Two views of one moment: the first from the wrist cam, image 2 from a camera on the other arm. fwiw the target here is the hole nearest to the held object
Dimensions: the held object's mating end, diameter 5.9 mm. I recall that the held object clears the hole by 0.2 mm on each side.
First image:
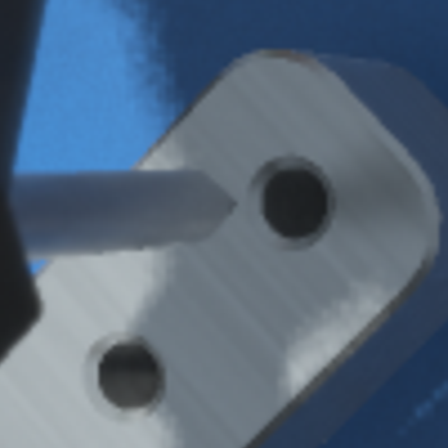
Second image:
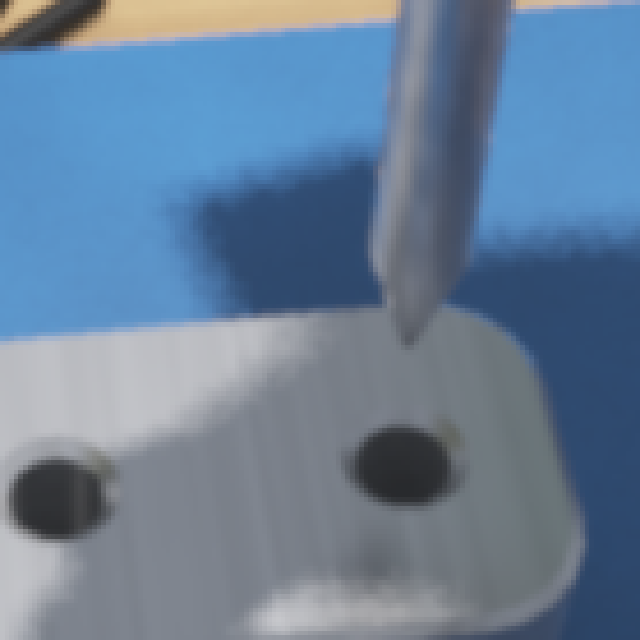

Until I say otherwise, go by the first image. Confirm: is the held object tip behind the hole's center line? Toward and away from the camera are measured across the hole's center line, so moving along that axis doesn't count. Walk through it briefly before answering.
The first image: tip at (231, 203), hole at (290, 203)
The second image: tip at (407, 343), hole at (404, 455)
Let g be the gap along the axis, d the offset away from the first image's camera, and s the offset downward in the first image
s ≈ -0.3 mm
In the first image it looks 4.8 mm out along the axis: 0.35 g + 0.94 d = 4.8
In the second image it looks 6.8 mm out along the axis: 0.58 g + 0.32 d - 0.75 s = 6.8
Solving: g = 10.7 mm, d = 1.1 mm
Answer: yes
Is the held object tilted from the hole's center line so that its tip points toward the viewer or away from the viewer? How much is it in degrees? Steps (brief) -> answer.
If it were straight, the held object would be seen about 22° from end-on
It's seen about 22° from end-on
Its rear end leans 22 - 22 = 0°
Answer: 0°
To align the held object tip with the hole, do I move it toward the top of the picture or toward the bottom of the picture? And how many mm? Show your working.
Tip at (231, 203), hole at (290, 203)
Gap along the axis ≈ 10.8 mm
Pushed straight in, it lands at (278, 200)
Its miss has a component of 3.4 px toward the top of the picture
Scale that way ≈ 11.48 px/mm
Offset = 3.4 / 11.48 = 0.3 mm
Answer: down, 0.3 mm
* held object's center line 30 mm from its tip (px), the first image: (66, 214)
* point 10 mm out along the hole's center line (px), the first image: (247, 206)
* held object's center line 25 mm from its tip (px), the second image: (448, 51)
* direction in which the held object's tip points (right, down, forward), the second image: [0.01, 0.60, 0.80]
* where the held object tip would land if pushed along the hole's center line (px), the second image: (392, 445)
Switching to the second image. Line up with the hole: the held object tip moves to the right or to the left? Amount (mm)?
right, 0.8 mm
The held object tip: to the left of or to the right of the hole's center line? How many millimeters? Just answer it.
left, 0.8 mm
